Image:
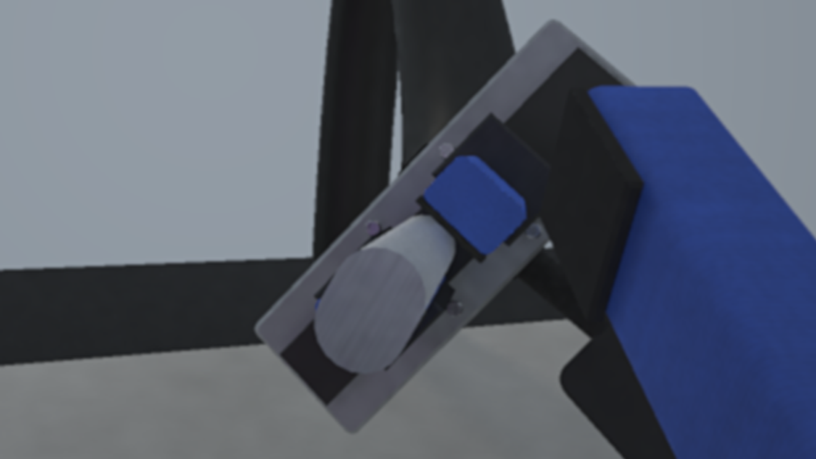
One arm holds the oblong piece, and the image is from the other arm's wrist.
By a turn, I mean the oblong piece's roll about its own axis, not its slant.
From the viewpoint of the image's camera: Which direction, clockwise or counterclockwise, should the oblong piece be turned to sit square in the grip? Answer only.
Clockwise
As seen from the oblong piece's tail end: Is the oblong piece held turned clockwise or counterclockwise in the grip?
Clockwise
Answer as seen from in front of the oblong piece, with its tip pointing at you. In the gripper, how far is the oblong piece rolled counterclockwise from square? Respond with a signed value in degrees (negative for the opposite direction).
14
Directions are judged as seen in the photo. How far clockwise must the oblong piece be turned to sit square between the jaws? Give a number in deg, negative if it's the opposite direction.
14
